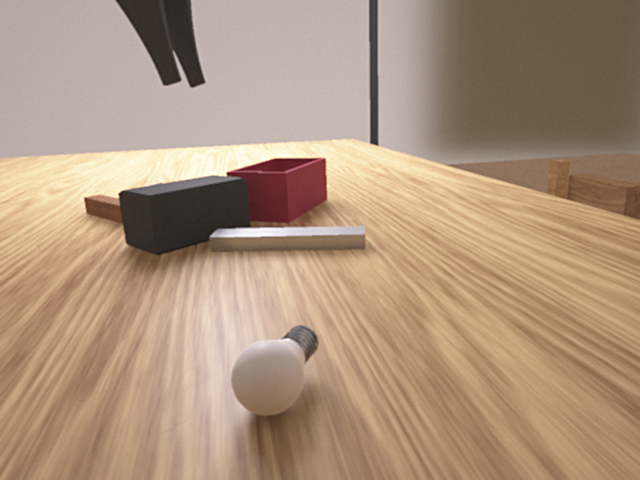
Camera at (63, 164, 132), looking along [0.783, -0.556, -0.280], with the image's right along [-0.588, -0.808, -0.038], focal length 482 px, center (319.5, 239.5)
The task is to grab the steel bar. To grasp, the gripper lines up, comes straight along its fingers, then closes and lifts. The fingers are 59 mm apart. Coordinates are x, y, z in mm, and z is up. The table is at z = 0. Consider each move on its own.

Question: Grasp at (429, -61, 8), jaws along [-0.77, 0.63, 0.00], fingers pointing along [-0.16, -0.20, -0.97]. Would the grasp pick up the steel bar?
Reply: Yes

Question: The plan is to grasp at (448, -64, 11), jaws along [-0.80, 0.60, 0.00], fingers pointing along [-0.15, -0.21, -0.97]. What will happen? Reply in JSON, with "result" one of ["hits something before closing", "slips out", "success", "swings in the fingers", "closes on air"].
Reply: {"result": "success"}

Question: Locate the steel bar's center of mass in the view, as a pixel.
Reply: (288, 238)

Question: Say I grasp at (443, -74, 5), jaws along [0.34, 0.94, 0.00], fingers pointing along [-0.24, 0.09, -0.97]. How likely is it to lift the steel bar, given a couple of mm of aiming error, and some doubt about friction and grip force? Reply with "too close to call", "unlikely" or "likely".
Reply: unlikely

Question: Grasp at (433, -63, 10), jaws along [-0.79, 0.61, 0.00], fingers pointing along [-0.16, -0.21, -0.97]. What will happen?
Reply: It's held firmly, and lifts cleanly.
